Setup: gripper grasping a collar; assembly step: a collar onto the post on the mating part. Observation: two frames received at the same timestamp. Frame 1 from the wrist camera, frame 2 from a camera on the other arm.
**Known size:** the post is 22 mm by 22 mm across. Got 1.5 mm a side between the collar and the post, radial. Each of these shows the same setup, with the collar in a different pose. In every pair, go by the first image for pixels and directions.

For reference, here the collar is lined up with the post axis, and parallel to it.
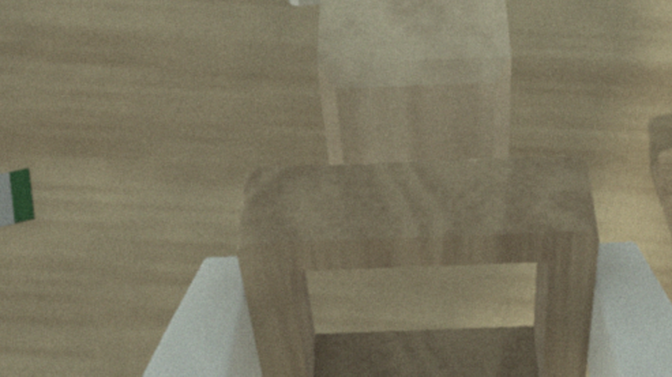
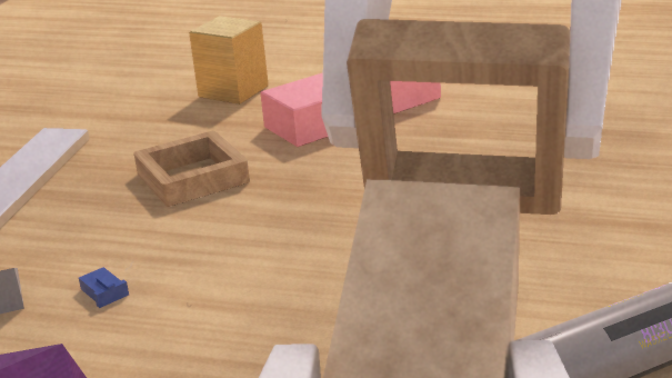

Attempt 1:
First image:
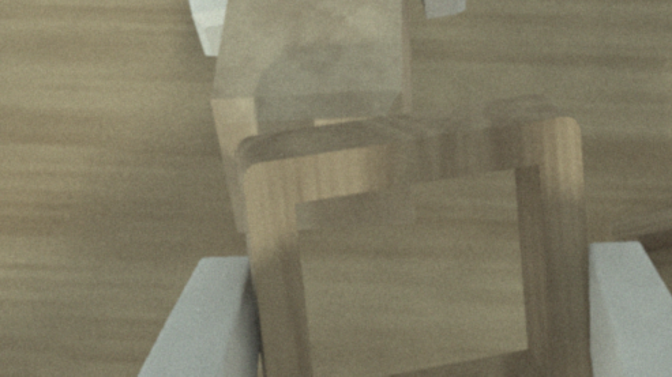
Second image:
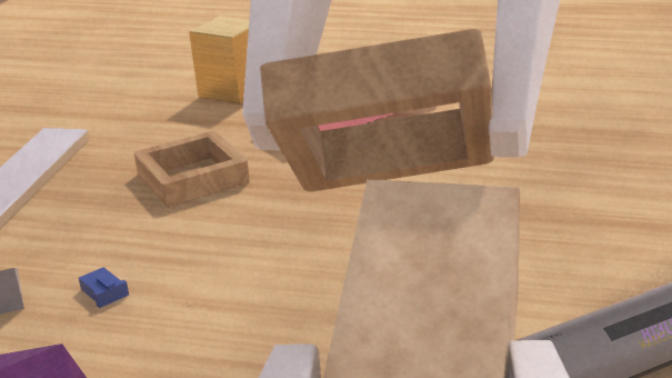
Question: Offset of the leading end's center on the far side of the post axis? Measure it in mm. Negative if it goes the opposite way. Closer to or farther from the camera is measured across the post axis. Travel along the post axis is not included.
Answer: -2

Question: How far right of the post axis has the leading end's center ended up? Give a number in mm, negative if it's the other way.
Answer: +11

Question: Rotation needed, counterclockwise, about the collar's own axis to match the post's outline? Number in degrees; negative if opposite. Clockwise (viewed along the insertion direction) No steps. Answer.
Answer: +1

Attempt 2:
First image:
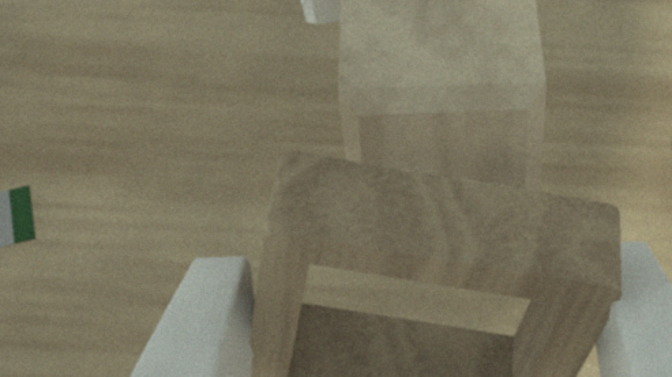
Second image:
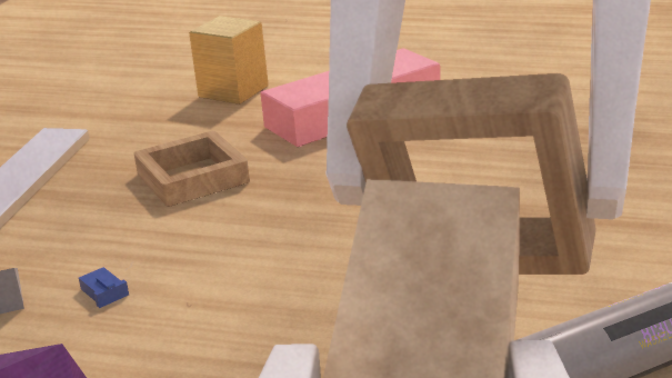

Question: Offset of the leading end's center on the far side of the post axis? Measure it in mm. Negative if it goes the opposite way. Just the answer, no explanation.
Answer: +5

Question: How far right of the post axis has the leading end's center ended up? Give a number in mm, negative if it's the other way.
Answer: -2

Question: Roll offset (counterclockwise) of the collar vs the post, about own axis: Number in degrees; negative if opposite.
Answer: -11

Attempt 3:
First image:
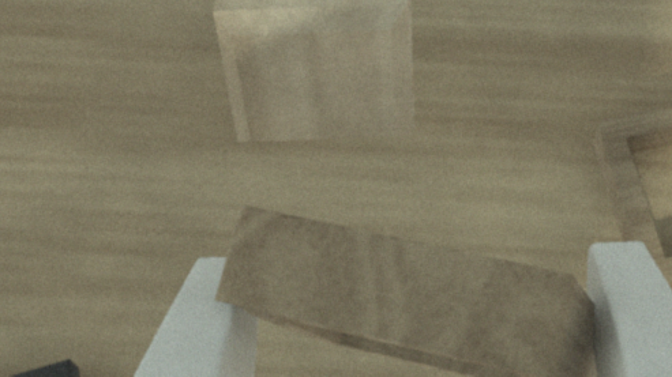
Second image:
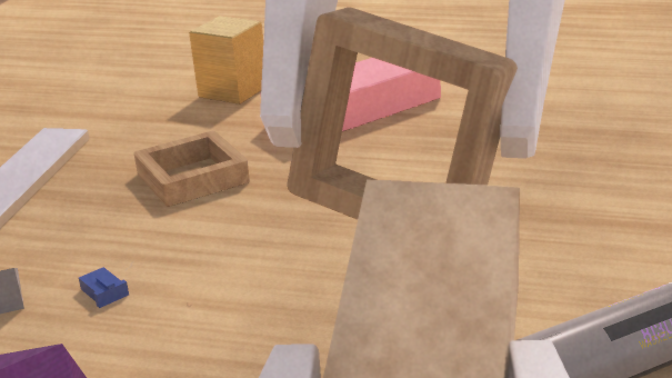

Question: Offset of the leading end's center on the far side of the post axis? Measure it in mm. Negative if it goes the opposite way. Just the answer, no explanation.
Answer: +4

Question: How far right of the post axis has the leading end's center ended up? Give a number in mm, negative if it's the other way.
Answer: +14

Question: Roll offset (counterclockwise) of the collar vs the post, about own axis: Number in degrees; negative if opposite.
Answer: +8

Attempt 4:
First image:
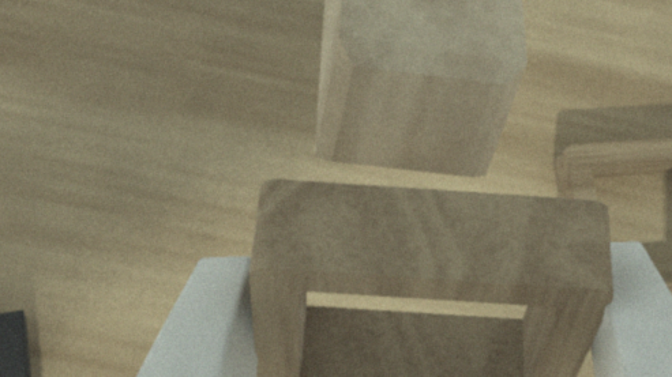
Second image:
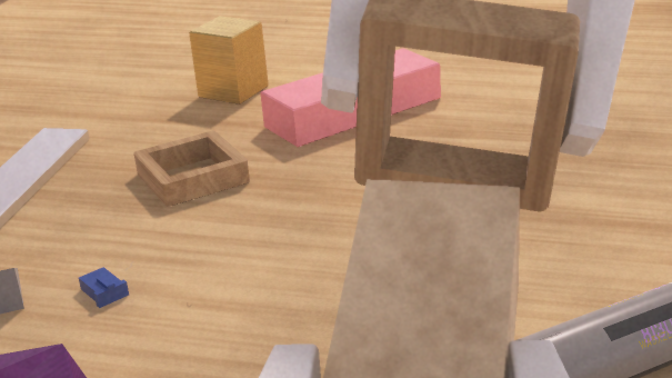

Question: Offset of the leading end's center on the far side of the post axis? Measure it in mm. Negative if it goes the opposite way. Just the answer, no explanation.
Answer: -2

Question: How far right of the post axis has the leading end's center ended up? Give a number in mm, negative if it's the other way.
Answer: +1

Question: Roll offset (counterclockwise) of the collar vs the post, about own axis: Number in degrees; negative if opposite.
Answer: +6
